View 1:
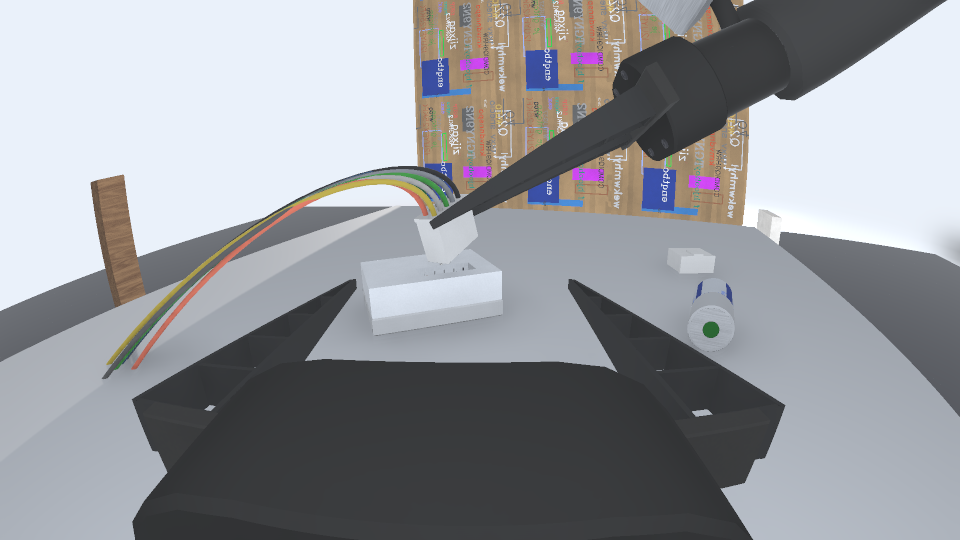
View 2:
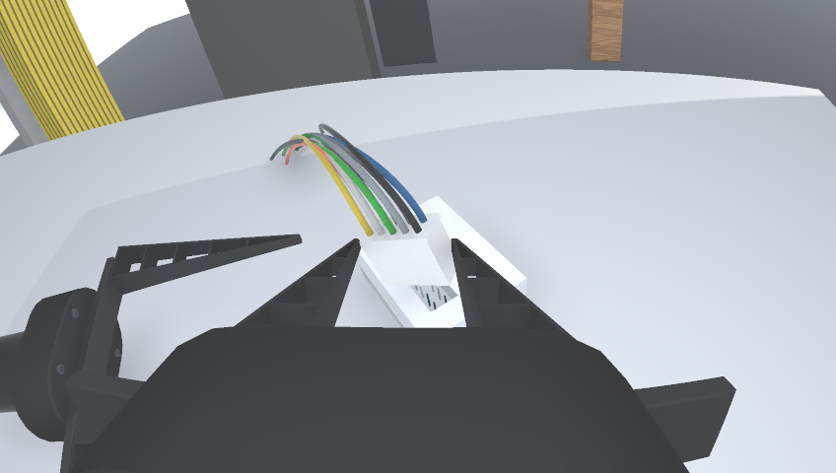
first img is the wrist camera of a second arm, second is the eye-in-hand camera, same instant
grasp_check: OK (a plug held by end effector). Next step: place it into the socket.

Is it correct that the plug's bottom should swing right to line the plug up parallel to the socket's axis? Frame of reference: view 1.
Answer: no
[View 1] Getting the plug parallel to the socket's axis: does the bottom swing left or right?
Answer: left
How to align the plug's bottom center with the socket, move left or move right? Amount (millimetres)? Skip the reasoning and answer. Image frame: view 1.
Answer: 5.5 mm left
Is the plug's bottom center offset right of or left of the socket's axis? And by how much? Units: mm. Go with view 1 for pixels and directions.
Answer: 5.5 mm right
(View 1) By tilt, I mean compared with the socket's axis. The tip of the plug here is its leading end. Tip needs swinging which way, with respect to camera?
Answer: Toward the camera.
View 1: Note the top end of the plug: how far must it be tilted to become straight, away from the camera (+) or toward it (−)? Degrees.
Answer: 12°
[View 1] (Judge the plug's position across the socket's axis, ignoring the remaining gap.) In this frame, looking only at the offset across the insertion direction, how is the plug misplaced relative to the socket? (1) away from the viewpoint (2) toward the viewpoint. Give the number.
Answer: 2
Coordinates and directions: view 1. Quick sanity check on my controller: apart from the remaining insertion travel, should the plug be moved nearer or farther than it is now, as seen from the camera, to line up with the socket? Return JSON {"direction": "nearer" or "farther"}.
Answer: {"direction": "farther"}
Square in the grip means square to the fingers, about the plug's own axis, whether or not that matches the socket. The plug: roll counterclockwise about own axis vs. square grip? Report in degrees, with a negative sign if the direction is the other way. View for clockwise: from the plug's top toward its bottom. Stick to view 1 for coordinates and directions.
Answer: -23
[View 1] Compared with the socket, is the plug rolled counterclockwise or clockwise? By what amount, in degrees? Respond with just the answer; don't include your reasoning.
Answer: 38 degrees counterclockwise
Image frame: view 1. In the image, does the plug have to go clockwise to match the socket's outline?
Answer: Yes.
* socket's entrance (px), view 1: x=445, y=268
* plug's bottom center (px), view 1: x=453, y=248
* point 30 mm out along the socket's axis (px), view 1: x=443, y=219
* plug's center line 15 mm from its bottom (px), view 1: x=447, y=226
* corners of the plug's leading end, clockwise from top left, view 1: x=428, y=262, x=458, y=235, x=478, y=236, x=448, y=264
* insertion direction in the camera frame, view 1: [0.03, 0.95, 0.32]
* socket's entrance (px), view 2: x=425, y=281
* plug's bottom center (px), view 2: x=422, y=273
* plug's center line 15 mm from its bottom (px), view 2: x=409, y=249
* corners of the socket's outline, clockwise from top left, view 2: x=394, y=267, x=420, y=253, x=458, y=295, x=430, y=312
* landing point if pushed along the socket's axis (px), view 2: x=426, y=290
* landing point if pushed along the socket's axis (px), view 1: x=454, y=268
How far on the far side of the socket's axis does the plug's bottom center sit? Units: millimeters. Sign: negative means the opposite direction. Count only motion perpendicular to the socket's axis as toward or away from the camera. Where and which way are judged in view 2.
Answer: -5.5
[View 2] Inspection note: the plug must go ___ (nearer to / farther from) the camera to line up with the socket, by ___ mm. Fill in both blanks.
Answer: Farther from, 5.5 mm
